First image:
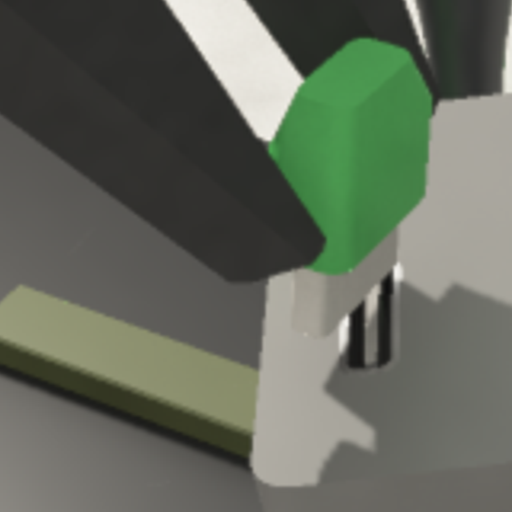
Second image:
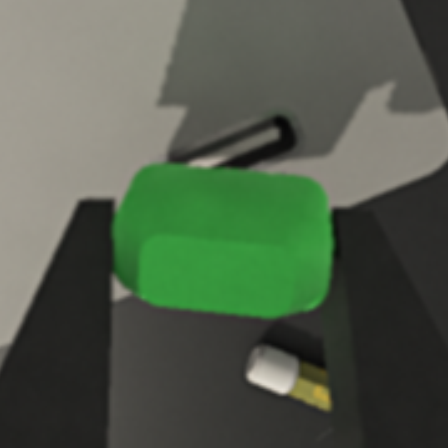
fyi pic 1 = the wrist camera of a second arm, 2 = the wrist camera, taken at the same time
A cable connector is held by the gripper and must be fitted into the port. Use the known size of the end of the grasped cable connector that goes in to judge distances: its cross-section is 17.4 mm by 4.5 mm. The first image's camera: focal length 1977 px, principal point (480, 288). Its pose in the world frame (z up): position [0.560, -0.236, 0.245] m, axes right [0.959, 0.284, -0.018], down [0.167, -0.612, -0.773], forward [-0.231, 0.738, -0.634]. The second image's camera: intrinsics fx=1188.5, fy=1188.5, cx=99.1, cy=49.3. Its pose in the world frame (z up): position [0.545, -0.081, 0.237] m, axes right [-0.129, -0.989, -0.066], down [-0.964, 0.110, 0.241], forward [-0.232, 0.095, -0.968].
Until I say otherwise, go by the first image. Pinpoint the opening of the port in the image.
(370, 315)
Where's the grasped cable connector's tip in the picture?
(345, 295)
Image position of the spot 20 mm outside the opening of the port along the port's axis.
(338, 169)
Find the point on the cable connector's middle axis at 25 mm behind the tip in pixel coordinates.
(353, 96)
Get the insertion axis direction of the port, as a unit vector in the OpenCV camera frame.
[0.13, 0.76, 0.63]
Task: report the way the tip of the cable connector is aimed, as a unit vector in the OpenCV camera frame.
[-0.08, 0.81, 0.58]
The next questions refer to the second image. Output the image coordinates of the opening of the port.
(222, 158)
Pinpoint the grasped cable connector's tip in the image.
(231, 187)
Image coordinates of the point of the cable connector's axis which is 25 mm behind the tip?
(217, 265)
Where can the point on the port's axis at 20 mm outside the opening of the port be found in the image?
(237, 243)
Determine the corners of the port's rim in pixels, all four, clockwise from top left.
(143, 170), (285, 110), (301, 146), (160, 204)
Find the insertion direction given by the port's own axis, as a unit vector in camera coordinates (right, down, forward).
[0.02, -0.34, 0.94]
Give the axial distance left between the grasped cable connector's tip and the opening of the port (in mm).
3 mm
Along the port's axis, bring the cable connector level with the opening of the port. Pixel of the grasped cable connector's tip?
(229, 174)
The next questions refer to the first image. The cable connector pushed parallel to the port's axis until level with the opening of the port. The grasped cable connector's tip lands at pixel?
(350, 317)
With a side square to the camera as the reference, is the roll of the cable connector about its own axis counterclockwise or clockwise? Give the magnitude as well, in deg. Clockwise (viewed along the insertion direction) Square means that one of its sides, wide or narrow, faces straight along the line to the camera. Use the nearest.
Clockwise, 27.7°
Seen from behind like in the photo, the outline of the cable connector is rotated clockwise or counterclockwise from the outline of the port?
clockwise
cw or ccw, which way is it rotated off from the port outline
cw
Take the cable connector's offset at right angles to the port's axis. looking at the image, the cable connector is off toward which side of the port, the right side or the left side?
the left side
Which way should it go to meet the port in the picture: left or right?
Right
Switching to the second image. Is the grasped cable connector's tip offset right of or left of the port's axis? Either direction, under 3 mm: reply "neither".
neither
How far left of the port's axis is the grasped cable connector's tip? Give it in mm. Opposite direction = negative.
0
